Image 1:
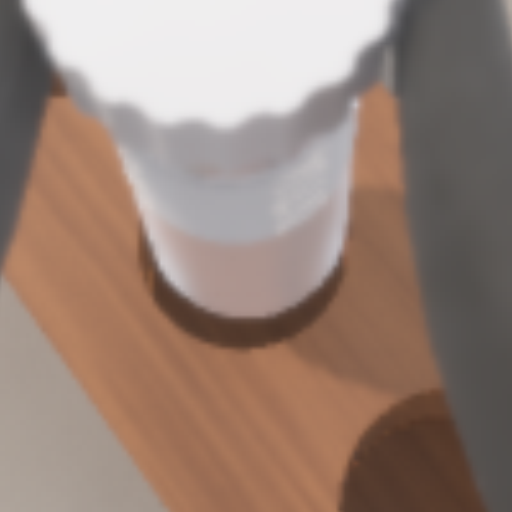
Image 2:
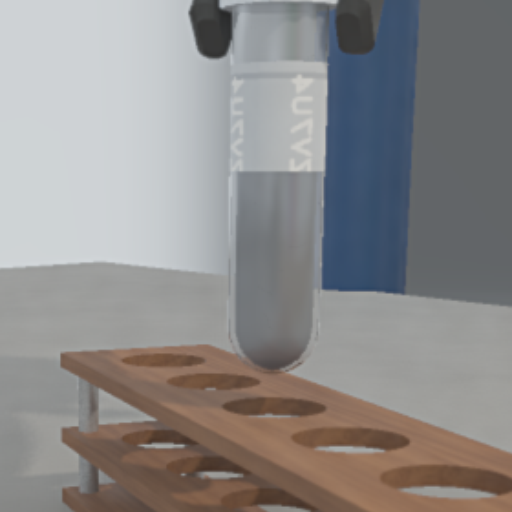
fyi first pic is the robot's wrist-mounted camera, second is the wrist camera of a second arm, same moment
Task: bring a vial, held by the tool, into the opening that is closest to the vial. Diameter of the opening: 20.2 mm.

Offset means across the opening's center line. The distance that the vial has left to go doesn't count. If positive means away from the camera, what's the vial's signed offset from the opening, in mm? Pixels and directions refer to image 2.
+1.2 mm
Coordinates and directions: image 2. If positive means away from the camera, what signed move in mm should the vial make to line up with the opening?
-1.2 mm
